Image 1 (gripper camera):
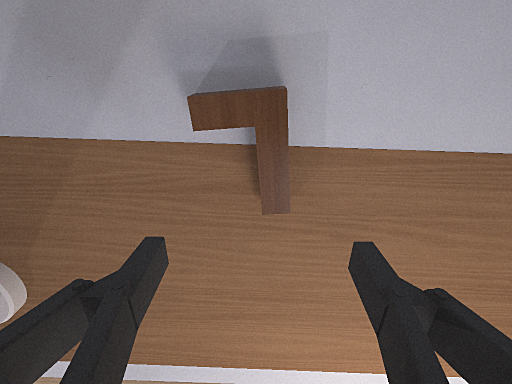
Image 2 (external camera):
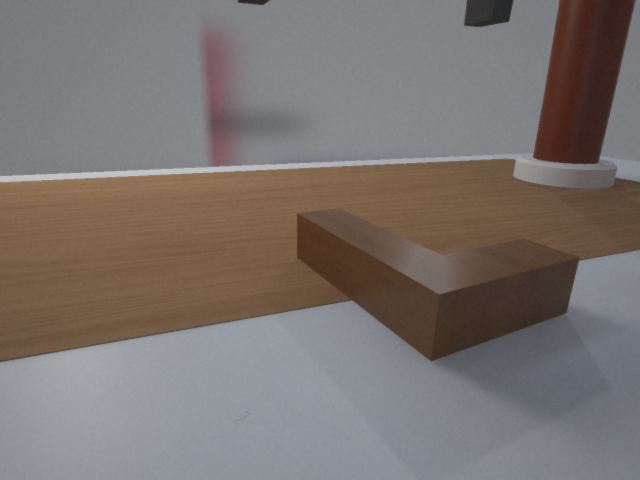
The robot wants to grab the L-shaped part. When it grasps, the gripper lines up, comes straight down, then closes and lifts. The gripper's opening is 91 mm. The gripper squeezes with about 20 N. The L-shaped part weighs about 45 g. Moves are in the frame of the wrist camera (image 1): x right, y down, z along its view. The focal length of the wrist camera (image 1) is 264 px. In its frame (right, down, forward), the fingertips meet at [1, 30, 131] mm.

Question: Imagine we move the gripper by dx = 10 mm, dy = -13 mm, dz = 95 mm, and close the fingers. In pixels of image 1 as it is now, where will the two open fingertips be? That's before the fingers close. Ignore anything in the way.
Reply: [216, 210] and [322, 212]

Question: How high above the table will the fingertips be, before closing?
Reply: 16 mm

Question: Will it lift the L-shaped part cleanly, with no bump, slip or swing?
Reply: Yes.
